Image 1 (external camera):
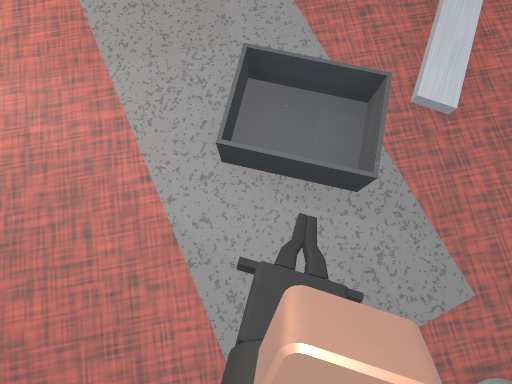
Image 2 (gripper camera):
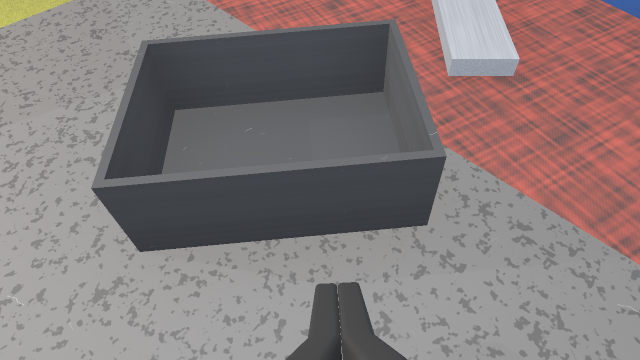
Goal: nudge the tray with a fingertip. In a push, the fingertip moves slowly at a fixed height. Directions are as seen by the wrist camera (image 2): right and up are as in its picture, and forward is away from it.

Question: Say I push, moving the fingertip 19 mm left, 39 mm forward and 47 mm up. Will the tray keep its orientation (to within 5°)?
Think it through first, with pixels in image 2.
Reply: The push goes from [337, 296] to [292, 171].
In image 2, it goes mostly up.
The center of mass is at [277, 136]. Projected to the push's height, it's at [275, 125].
The push's line passes through the center of mass.
Pushing up, through the center of mass, slides it with almost no turn.
Answer: Yes.

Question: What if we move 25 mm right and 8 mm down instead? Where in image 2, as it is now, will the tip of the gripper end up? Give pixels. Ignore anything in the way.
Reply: [405, 316]

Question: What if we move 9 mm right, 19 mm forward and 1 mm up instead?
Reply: [358, 281]
